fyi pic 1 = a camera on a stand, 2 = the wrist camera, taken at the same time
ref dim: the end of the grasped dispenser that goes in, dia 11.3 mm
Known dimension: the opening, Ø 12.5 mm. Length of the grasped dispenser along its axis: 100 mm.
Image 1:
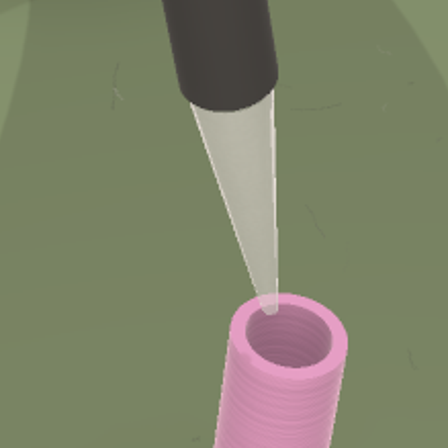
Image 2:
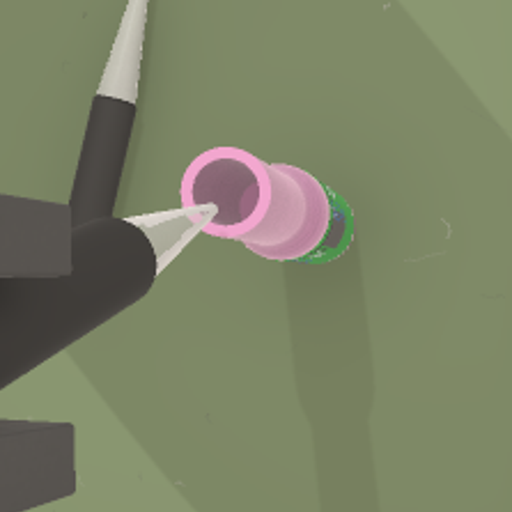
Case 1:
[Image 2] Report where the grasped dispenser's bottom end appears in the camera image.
[211, 209]
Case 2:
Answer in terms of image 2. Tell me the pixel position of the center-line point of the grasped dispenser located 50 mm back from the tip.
[97, 269]
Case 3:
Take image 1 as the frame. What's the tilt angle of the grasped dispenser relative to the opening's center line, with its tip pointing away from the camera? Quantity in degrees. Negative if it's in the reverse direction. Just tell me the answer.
7
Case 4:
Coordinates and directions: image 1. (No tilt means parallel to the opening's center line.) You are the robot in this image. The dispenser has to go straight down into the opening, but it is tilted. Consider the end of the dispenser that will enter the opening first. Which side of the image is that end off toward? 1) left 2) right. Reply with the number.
2
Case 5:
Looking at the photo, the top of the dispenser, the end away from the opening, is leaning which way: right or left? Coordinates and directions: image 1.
left
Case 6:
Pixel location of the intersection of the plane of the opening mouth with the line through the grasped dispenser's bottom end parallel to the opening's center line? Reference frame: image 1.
[265, 341]
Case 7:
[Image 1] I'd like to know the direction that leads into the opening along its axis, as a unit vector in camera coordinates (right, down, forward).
[-0.02, 0.84, 0.54]
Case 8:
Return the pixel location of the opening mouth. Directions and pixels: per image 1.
[288, 335]
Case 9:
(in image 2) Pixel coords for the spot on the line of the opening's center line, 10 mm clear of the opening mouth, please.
[213, 187]
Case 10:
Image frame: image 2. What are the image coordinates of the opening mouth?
[225, 192]
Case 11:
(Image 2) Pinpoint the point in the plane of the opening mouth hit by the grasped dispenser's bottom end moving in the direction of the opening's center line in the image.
[219, 211]
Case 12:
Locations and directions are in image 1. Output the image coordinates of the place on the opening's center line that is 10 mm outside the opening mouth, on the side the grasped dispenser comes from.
[297, 284]
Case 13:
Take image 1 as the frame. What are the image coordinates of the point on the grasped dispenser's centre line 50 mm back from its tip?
[223, 47]
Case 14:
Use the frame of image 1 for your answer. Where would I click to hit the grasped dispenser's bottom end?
[270, 308]
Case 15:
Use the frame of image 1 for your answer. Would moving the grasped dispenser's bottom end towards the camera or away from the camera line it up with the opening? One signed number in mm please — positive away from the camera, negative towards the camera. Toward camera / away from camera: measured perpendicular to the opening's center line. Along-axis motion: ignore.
2.2
